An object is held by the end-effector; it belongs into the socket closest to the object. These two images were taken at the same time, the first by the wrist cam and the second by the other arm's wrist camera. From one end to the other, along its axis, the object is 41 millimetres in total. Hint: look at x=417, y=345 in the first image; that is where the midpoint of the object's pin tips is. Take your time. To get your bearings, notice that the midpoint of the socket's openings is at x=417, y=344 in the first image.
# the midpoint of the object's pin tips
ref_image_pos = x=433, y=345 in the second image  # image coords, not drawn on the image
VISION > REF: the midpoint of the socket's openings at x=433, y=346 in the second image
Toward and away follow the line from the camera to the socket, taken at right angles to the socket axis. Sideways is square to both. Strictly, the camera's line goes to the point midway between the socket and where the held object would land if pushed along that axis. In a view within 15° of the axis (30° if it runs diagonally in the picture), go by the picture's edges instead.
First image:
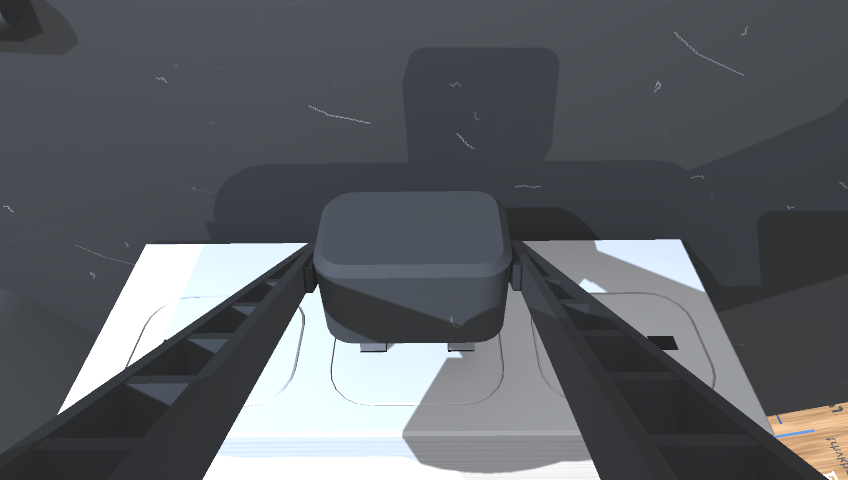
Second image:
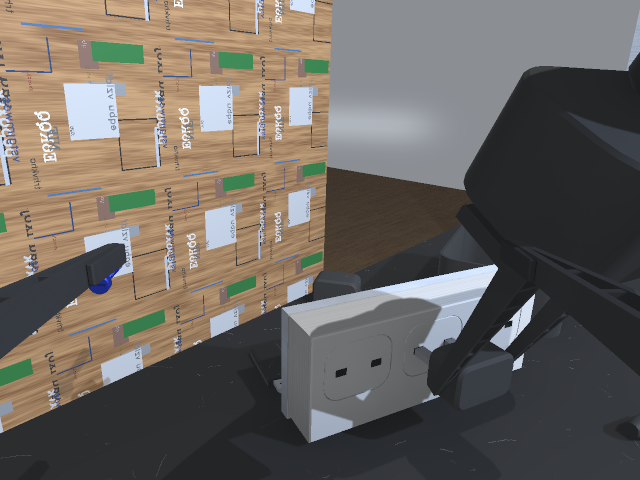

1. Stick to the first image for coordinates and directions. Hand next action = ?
It's lined up and straight, so guide it straight in.
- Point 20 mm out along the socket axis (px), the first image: x=415, y=292
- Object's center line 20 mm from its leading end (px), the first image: x=415, y=292
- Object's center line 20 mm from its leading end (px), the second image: x=458, y=363
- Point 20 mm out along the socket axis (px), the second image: x=457, y=363
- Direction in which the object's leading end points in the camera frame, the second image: [-0.47, -0.29, 0.83]
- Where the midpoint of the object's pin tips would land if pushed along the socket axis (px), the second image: x=433, y=345
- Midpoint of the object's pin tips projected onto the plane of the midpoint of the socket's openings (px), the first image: x=417, y=345
